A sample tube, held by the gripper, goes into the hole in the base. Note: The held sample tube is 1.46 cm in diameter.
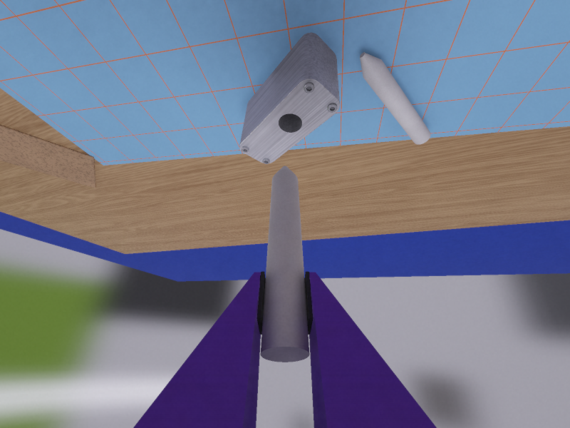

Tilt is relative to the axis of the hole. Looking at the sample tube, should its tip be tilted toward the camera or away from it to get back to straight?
toward
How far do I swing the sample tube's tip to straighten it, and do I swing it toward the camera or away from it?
19°, toward the camera
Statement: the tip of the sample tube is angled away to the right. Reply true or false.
false
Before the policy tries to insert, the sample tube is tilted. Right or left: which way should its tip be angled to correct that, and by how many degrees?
Right, 2 degrees
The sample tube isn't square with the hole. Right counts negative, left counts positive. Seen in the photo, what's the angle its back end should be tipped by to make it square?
2°
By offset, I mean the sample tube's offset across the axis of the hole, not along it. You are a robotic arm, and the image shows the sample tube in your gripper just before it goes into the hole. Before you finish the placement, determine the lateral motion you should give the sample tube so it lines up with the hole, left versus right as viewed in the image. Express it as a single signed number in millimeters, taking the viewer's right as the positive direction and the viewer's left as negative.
+1.4 mm
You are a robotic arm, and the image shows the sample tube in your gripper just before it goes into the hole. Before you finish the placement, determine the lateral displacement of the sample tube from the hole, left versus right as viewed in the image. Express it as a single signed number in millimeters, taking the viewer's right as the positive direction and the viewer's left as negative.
-1.4 mm
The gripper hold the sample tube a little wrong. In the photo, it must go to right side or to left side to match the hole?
Right side
